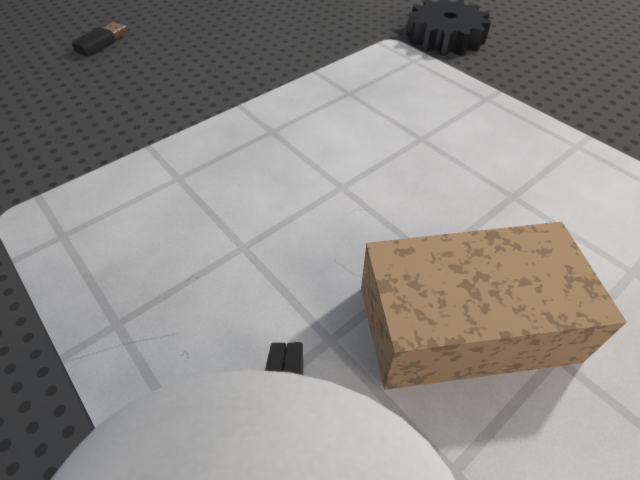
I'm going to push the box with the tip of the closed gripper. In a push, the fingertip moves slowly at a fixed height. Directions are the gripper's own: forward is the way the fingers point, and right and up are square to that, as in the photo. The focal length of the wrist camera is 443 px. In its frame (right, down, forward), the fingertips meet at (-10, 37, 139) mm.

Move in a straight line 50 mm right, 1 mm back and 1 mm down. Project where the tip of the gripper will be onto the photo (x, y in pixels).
(447, 358)

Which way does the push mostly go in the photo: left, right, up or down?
right

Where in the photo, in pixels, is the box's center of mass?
(475, 303)

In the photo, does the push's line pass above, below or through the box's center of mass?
Below it

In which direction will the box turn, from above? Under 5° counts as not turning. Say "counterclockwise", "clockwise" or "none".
counterclockwise

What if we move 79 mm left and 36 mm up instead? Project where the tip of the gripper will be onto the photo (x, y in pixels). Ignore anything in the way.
(16, 250)

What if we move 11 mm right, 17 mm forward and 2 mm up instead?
(322, 330)

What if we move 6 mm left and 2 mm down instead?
(269, 363)

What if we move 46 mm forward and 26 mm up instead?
(292, 244)

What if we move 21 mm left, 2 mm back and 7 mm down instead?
(219, 383)
